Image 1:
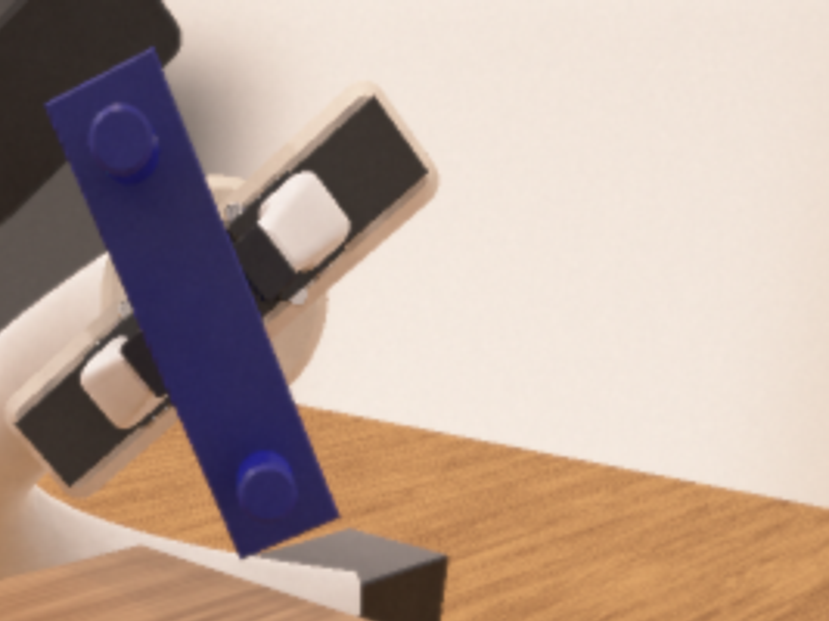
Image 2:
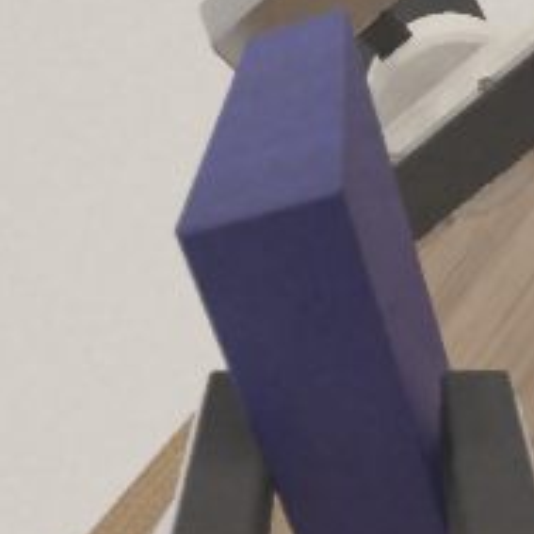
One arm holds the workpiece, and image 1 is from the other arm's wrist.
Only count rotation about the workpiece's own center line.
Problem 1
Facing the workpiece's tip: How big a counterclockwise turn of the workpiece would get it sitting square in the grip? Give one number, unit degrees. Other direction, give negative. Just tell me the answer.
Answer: +16
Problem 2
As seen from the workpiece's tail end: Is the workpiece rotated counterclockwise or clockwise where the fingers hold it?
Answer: Counterclockwise
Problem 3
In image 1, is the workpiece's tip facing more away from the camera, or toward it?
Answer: Toward
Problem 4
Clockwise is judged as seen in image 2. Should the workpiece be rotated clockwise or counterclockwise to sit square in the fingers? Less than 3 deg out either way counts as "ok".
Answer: Clockwise
